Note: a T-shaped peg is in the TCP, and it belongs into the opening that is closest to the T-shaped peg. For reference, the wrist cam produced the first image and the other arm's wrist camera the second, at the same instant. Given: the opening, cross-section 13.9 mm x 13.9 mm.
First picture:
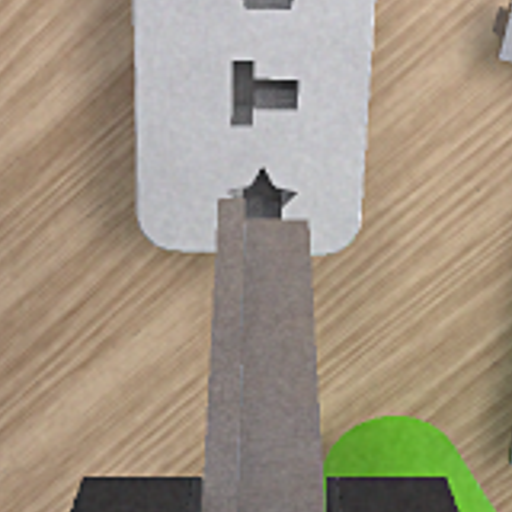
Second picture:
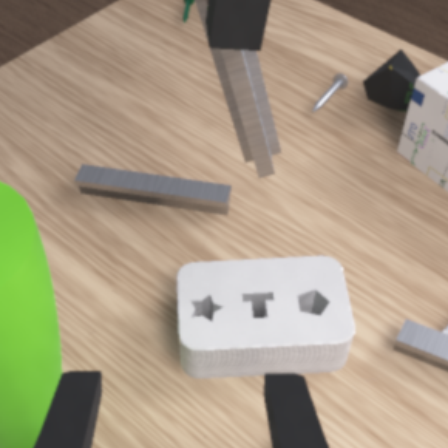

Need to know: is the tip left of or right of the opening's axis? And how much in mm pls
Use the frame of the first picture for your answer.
0 mm

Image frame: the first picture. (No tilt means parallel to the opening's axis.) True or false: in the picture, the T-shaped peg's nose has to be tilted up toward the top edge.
False

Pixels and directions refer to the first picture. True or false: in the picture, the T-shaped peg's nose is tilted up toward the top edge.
True

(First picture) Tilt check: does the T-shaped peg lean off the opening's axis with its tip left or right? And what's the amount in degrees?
0°

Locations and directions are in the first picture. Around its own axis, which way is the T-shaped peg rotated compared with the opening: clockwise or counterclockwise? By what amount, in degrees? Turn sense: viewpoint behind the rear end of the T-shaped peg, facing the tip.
counterclockwise, 2°

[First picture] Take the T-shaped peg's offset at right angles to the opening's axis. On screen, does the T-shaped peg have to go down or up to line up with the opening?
Up
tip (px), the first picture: (264, 235)
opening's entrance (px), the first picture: (264, 94)
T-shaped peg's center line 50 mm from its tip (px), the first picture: (264, 489)
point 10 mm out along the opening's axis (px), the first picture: (265, 105)
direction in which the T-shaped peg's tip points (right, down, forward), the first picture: [0.00, -0.62, 0.78]
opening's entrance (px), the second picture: (259, 305)
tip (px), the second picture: (264, 163)
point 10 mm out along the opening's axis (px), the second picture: (260, 291)
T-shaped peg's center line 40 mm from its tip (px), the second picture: (237, 66)
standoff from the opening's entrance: 81 mm
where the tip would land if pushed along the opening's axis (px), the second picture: (253, 305)
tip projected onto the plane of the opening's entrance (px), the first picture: (264, 105)

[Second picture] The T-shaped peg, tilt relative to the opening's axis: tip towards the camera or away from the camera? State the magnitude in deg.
away, 3°

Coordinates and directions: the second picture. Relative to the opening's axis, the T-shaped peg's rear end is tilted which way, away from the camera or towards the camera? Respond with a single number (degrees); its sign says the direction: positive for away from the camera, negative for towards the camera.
-3
